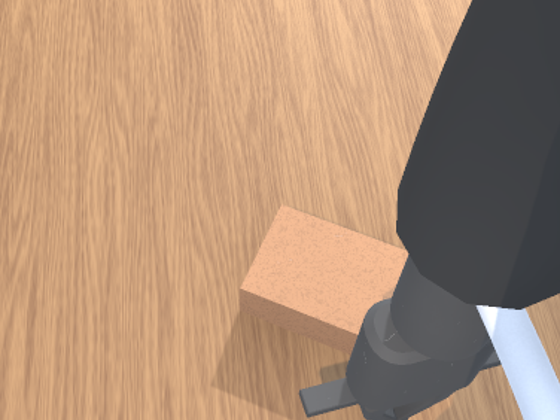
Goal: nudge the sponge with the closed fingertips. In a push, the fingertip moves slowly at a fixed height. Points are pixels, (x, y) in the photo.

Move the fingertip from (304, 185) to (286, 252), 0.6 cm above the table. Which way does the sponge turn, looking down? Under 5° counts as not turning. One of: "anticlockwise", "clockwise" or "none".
anticlockwise
